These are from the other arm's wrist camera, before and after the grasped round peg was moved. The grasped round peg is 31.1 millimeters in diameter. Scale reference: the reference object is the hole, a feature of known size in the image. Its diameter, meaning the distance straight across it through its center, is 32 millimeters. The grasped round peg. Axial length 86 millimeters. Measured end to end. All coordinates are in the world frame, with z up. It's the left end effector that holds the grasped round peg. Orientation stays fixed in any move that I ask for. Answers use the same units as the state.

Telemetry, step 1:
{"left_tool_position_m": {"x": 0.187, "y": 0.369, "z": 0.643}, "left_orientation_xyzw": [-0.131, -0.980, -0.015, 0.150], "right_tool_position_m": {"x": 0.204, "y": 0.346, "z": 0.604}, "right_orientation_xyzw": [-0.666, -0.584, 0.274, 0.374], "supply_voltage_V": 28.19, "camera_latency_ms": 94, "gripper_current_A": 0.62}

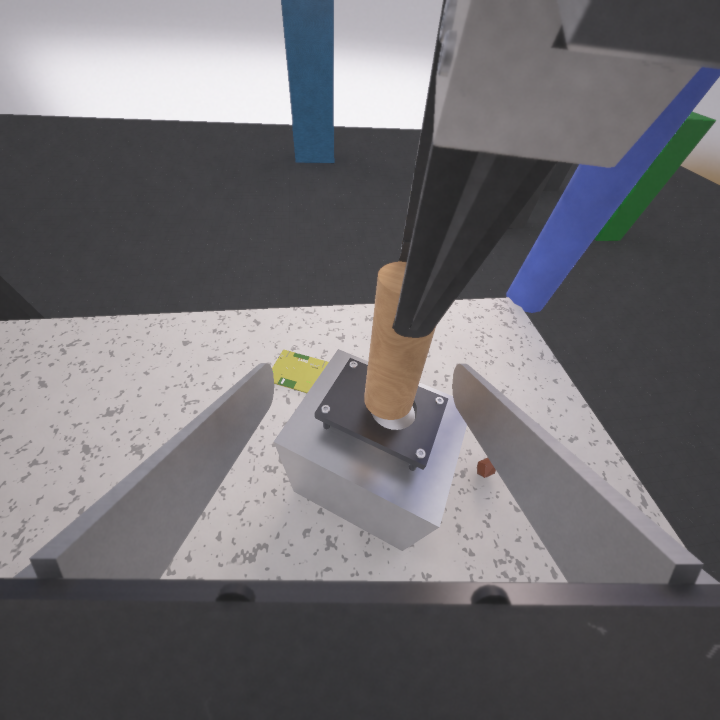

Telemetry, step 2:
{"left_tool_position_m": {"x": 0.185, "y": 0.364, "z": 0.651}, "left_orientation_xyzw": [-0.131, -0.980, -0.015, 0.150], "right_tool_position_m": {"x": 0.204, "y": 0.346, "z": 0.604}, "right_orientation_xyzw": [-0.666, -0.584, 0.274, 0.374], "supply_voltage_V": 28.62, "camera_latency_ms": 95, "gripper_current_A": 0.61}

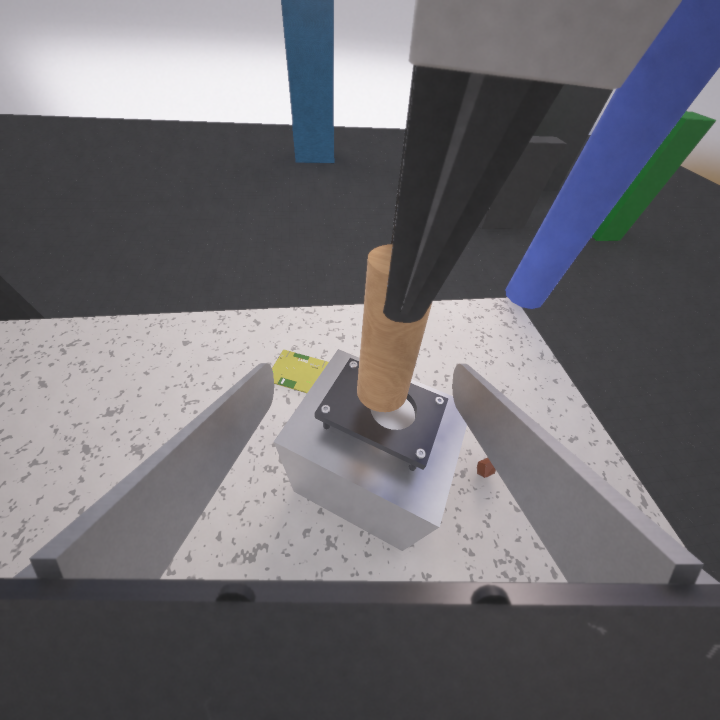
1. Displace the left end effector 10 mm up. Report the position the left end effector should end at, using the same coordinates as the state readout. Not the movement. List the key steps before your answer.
Now at {"x": 0.185, "y": 0.364, "z": 0.651}
Move by {"x": 0.000, "y": 0.000, "z": 0.010}
x: 0.185 + 0.000 = 0.185
y: 0.364 + 0.000 = 0.364
z: 0.651 + 0.010 = 0.661
=> {"x": 0.185, "y": 0.364, "z": 0.661}
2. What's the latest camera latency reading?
95 ms
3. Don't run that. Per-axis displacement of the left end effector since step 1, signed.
{"x": -0.002, "y": -0.005, "z": 0.008}
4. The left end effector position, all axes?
{"x": 0.185, "y": 0.364, "z": 0.651}
